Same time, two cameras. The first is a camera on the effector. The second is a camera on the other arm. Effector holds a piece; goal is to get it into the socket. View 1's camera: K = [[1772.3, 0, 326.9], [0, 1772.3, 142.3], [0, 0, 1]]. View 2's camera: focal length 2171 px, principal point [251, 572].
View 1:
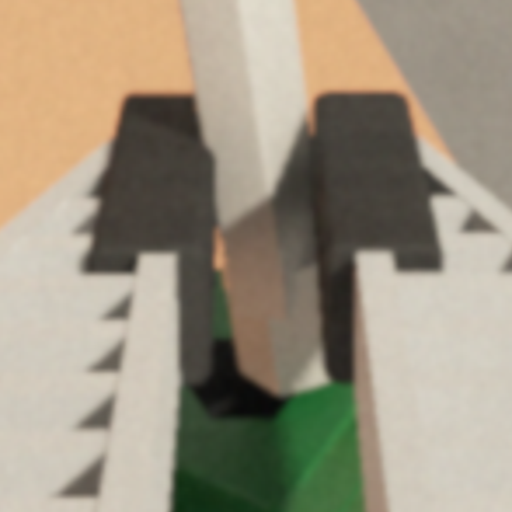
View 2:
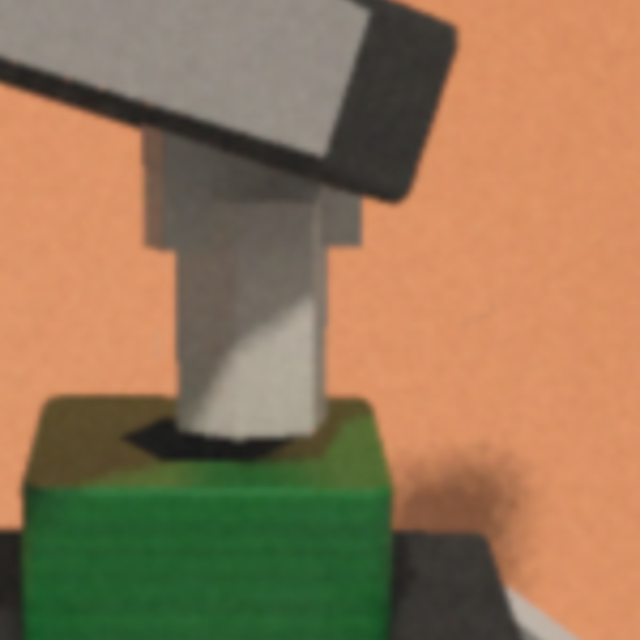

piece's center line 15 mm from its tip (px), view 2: [252, 187]
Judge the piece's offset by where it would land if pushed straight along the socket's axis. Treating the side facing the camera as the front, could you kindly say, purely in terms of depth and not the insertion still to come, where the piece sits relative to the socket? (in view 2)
In front of it
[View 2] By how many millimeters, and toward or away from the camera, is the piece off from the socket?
4 mm toward the camera.
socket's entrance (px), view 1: [244, 377]
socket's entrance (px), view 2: [208, 438]
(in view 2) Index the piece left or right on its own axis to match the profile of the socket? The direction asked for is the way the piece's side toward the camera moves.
left
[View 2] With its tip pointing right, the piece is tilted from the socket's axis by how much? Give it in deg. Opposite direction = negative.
1
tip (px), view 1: [293, 359]
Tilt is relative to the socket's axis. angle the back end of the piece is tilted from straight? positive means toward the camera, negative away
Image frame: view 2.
-7°
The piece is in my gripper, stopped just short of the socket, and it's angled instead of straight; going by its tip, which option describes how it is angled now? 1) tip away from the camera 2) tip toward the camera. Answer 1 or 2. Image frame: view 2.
2
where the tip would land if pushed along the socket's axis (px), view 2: [251, 455]
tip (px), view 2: [252, 426]
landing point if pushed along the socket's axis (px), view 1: [293, 373]
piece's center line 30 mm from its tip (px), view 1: [253, 97]
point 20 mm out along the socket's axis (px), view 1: [242, 221]
